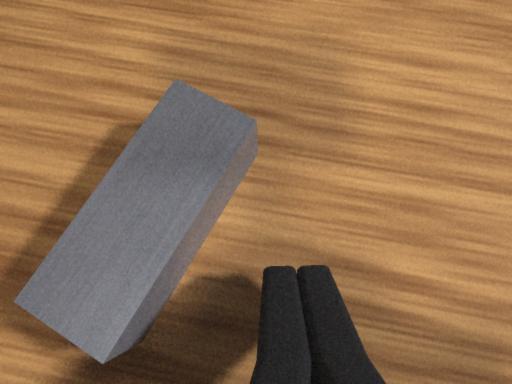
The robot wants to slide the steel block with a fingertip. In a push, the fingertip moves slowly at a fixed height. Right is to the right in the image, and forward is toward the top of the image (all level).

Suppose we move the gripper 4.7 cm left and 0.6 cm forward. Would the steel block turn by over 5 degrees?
Yes

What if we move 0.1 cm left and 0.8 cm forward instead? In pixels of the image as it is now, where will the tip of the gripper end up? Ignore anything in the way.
(291, 265)

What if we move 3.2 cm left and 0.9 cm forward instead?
(189, 262)

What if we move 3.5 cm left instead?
(177, 293)
